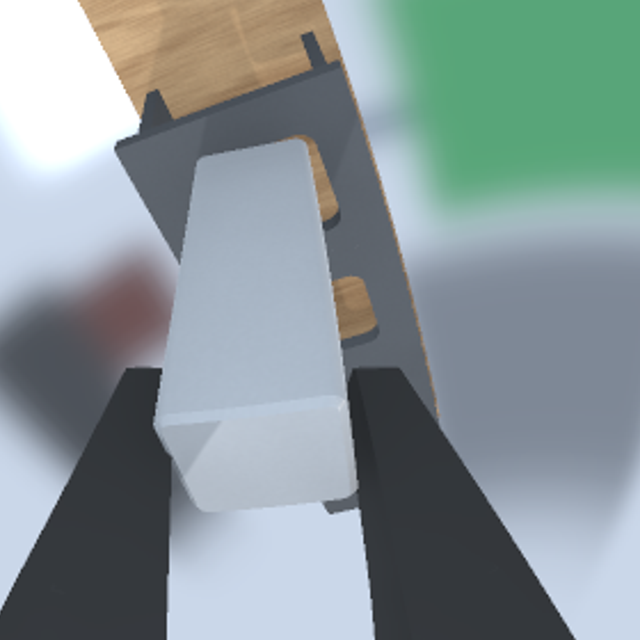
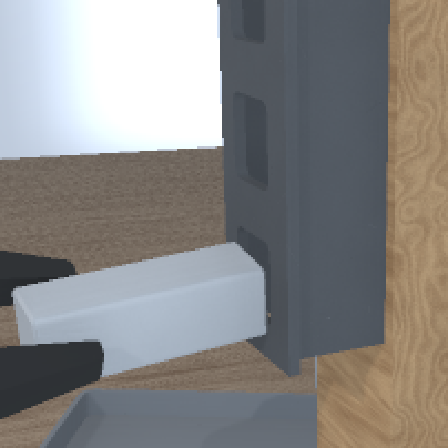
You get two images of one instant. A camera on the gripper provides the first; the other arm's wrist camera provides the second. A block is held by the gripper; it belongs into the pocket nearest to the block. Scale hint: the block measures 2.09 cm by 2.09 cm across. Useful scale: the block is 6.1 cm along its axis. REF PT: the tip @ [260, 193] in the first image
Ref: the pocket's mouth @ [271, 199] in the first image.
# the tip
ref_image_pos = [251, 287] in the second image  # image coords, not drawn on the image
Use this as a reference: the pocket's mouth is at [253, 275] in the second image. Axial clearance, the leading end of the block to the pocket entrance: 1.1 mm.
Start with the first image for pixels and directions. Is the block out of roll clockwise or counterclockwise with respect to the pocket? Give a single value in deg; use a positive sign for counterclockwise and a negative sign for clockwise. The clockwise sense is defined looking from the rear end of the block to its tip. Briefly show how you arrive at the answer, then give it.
Across its tip, its midline runs from [212, 202] to [309, 184]
Matched to the pocket, that would run from [214, 208] to [308, 178]
So it's rolled about 8° clockwise
Answer: -8

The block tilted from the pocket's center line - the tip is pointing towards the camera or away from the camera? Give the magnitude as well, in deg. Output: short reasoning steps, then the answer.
Tip at [260, 193]
50 mm back along its center line: [262, 397]
If it were straight, that would be at [281, 411]
The difference has a component of 15.3 px towards the camera
At about 4.45 px/mm, that's 15.3 / 4.45 = 3.4 mm
Its rear end leans asin(3.4 / 50) = 4° that way, so its tip points away from the camera
Answer: 4 deg away

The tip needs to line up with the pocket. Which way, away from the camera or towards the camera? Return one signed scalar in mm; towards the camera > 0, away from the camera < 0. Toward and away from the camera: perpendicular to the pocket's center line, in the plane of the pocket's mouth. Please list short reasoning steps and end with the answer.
The first image: tip at [260, 193], pocket at [271, 199]
The second image: tip at [251, 287], pocket at [253, 275]
Let g be the gap along the axis, d the offset away from the first image's camera, and s the offset to the right in the first image
s ≈ -1.9 mm
In the first image it looks -1.4 mm out along the axis: 0.58 g + 0.81 d + 0.01 s = -1.4
In the second image it looks 1.0 mm out along the axis: 0.94 g - 0.19 d + 0.3 s = 1.0
Solving: g = 1.2 mm, d = -2.5 mm
Answer: -2.5

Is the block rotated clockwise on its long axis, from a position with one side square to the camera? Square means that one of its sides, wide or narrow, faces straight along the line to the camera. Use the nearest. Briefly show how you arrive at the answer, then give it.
Across its tip, its midline runs from [212, 202] to [309, 184]
Square to the camera, that would run from [210, 194] to [310, 191]
So it's rolled about 10° counterclockwise
Answer: No

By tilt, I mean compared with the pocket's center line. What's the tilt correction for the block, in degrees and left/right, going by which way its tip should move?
2° left

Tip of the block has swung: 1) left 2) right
2

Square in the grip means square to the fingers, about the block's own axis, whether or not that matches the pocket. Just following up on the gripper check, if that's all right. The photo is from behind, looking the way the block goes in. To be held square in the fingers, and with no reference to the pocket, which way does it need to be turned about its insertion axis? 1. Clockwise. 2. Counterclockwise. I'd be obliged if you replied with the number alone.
1

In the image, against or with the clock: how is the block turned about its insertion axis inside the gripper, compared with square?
against the clock
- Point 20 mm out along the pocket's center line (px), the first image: [279, 267]
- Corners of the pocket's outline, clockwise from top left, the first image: [191, 171], [310, 129], [344, 225], [236, 259]
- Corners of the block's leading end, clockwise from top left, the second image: [236, 242], [265, 270], [267, 332], [239, 303]
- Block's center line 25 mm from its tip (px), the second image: [164, 307]
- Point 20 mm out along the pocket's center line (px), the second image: [183, 285]
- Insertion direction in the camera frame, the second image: [0.86, -0.14, 0.49]
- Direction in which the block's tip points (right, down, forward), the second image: [0.85, -0.22, 0.48]
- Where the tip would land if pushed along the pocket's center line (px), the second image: [255, 286]
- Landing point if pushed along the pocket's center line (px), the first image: [260, 190]

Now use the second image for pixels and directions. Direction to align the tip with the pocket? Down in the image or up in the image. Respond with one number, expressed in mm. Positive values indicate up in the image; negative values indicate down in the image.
3.1

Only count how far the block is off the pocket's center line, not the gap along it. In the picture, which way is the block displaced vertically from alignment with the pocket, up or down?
Down
